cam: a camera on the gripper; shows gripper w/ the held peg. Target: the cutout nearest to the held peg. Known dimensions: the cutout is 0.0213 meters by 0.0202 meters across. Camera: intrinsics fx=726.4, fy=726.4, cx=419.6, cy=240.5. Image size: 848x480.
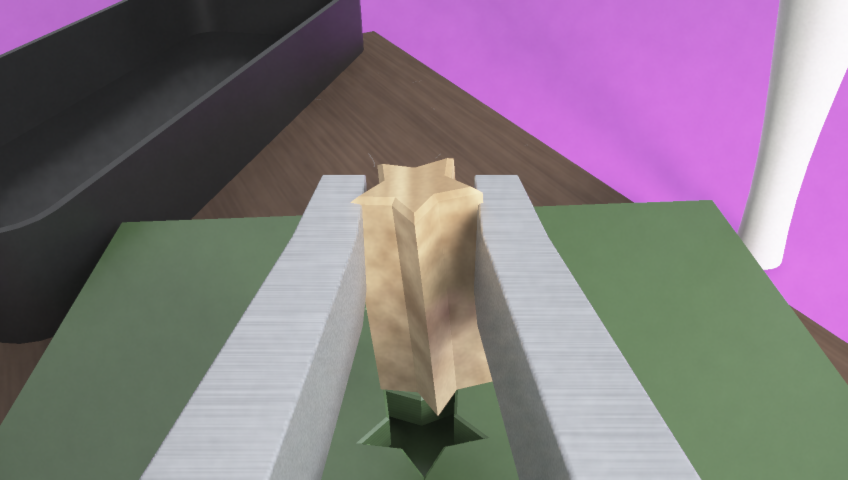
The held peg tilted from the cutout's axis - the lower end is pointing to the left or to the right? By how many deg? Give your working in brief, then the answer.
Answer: Lower end at [437, 375]
30 mm back along its center line: [419, 224]
If it were straight, that would be at [434, 223]
The difference has a component of 14.7 px to the left
At about 6.92 px/mm, that's 14.7 / 6.92 = 2.1 mm
Its rear end leans asin(2.1 / 30) = 4° that way, so its lower end points to the right
Final answer: right, 4°

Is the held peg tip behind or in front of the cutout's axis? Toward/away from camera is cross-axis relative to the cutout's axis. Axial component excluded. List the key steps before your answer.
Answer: Lower end at [437, 375], cutout at [421, 424]
Gap along the axis ≈ 12.6 mm
Pushed straight in, it lands at [438, 428]
Its miss has a component of 4.5 px toward the viewer
Scale that way ≈ 4.29 px/mm
Offset = 4.5 / 4.29 = 1.0 mm
Final answer: in front

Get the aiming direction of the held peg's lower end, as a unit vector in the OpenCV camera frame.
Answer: [0.10, 0.83, 0.55]

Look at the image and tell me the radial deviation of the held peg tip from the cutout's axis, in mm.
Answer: 3.0 mm
